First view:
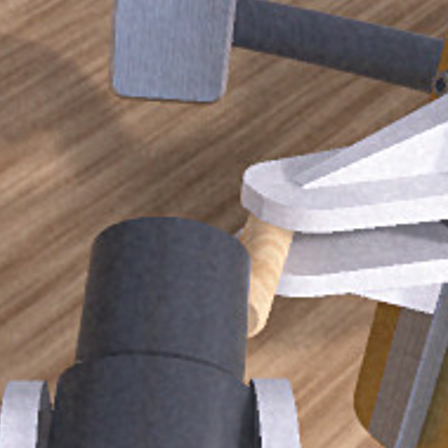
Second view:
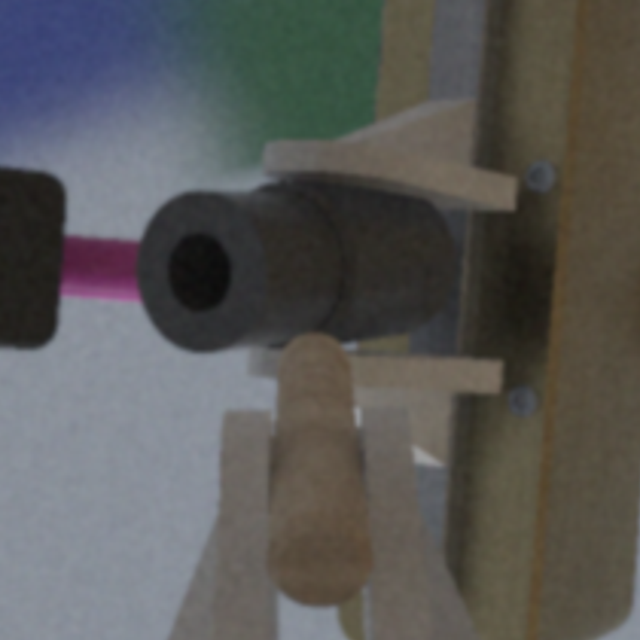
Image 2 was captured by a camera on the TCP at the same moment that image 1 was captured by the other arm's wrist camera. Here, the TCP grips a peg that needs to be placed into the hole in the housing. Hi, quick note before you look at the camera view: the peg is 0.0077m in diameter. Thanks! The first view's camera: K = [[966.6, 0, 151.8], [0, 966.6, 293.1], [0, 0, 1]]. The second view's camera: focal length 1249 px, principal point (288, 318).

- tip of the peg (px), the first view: (237, 317)
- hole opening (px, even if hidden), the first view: (170, 259)
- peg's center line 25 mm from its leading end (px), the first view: (265, 239)
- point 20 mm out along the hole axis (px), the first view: (184, 124)
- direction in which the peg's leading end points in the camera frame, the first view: [-0.25, 0.47, -0.85]
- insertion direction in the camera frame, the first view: [-0.10, 0.88, -0.46]
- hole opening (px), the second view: (199, 272)
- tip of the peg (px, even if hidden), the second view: (314, 365)
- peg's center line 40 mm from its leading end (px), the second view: (318, 521)
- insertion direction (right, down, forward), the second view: [0.55, -0.07, 0.83]
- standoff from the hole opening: 1.8 mm
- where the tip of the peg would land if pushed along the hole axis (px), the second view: (322, 363)
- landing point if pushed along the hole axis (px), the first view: (236, 329)

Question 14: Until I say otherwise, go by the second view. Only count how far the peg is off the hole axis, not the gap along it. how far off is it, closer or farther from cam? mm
closer, 15.4 mm

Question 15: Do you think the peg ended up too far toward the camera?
Yes

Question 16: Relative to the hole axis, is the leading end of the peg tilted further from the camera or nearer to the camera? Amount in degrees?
further, 31 degrees

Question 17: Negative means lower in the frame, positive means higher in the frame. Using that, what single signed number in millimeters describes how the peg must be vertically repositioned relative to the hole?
+11.8 mm

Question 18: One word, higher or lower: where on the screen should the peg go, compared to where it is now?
higher

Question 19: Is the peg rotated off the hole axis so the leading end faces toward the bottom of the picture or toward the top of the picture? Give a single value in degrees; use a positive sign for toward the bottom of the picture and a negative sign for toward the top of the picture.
-15

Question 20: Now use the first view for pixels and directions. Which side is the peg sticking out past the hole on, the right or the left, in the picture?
right

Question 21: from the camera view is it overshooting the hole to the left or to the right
to the right
